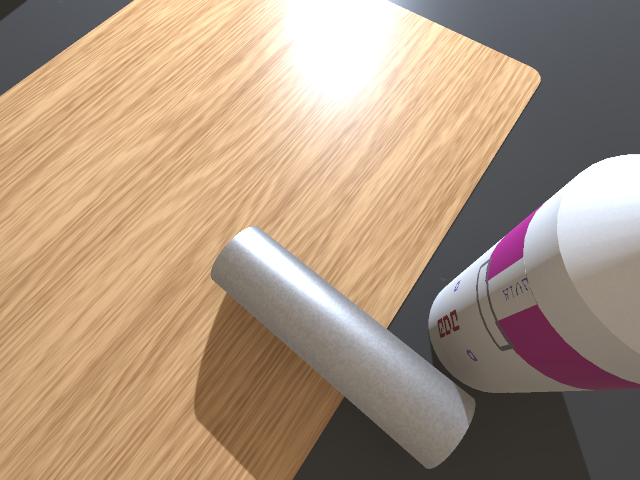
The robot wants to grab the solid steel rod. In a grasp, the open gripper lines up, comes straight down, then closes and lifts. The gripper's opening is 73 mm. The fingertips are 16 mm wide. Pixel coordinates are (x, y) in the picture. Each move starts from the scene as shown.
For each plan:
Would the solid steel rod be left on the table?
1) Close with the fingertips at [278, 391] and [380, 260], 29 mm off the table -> Yes.
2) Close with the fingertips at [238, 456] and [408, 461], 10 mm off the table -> Yes.
